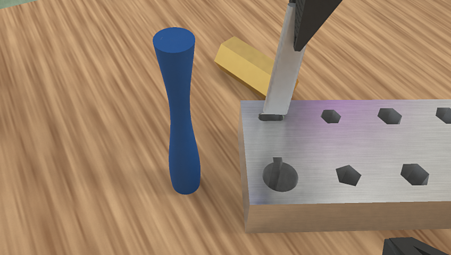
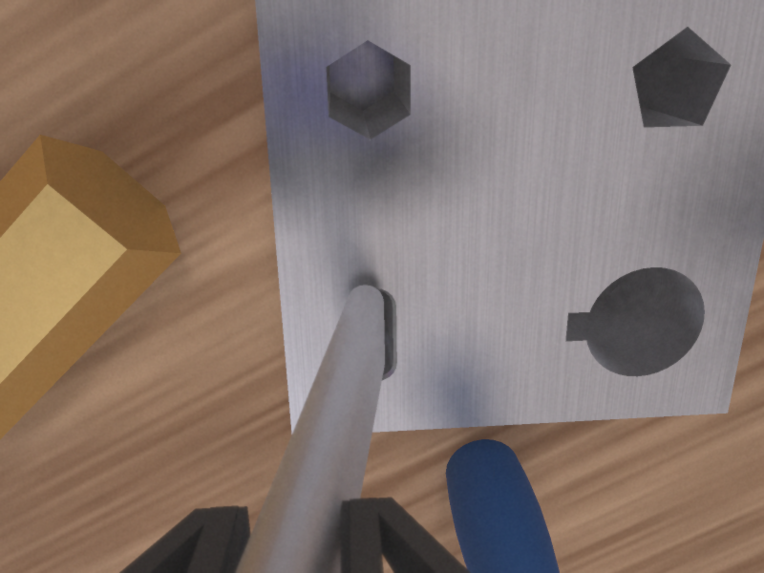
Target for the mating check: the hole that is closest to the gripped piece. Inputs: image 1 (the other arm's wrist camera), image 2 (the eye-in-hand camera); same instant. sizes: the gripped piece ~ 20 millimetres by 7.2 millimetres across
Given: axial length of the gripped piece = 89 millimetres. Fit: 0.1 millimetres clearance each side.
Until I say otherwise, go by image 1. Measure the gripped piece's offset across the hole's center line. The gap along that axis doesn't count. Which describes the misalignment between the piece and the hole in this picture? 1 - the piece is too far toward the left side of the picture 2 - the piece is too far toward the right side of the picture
2
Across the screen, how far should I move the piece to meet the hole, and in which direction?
2.5 mm to the left
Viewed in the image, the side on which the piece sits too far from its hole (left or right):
Right
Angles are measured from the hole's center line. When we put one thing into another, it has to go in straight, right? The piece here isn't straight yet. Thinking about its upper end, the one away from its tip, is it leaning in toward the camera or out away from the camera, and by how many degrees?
Out away from the camera, 9 degrees.
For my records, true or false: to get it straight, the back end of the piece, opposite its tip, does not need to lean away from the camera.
True
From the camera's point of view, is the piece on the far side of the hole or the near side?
The far side
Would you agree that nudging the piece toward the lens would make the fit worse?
No
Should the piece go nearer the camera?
Yes
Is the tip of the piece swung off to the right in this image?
No.
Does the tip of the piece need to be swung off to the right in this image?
Yes.
